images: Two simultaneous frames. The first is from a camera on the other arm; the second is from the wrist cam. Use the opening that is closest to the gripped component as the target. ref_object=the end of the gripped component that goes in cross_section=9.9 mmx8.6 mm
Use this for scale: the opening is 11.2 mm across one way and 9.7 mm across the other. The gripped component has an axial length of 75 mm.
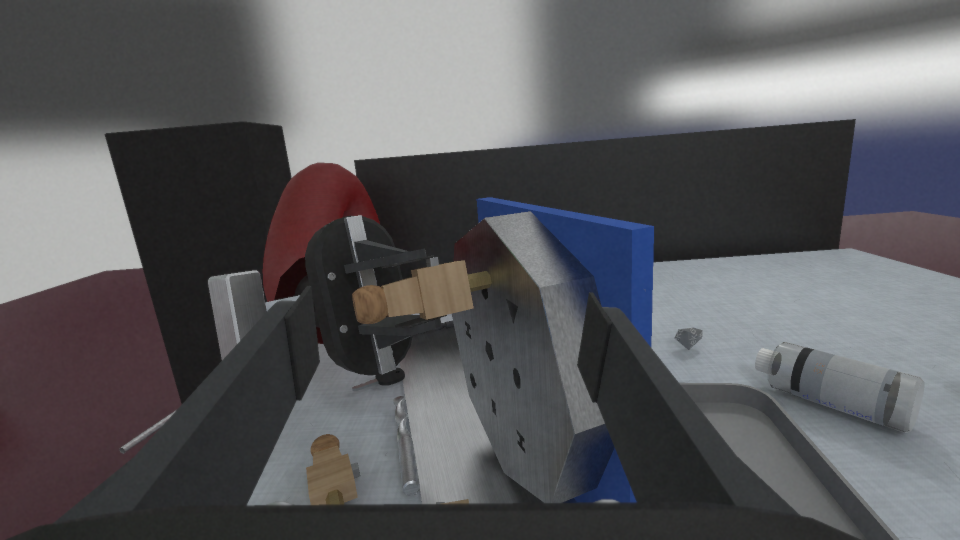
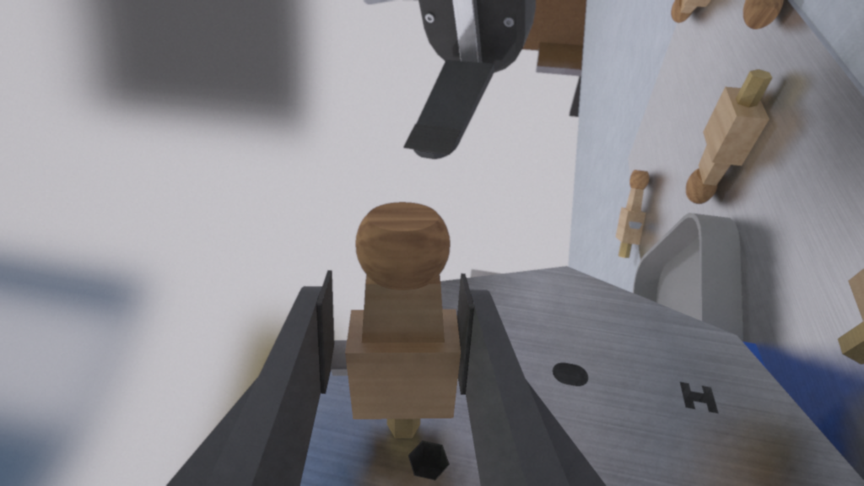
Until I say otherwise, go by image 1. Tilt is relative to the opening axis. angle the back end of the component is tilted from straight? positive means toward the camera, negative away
+2°
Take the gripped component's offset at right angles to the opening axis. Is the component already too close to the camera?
Yes
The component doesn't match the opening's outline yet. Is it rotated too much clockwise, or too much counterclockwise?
It's rotated too much counterclockwise.
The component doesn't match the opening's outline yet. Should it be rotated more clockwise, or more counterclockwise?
It should be rotated more clockwise.
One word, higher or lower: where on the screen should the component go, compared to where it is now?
lower
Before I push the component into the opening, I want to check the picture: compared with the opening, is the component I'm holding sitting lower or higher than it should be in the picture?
higher
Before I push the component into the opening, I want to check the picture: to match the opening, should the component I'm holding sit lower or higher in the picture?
lower
